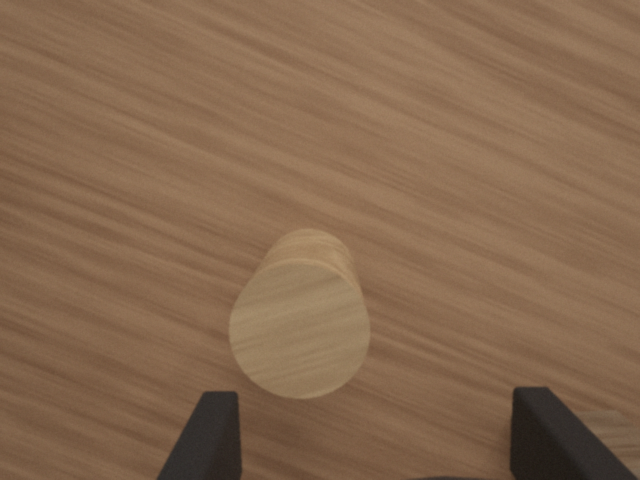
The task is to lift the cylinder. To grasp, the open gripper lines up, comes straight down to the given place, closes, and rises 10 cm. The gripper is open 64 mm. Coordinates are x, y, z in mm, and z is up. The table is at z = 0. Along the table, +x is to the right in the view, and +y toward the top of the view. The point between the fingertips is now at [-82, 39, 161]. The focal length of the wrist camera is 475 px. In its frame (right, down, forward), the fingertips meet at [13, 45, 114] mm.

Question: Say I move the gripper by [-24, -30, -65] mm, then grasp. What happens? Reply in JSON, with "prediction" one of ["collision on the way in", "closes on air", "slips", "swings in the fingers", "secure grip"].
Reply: {"prediction": "closes on air"}

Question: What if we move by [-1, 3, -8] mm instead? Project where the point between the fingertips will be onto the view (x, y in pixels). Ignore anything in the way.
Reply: [368, 402]

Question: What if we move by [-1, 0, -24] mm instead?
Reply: [363, 383]

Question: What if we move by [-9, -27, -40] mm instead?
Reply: [334, 439]

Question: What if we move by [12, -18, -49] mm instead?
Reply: [395, 400]

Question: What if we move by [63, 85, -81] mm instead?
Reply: [523, 102]
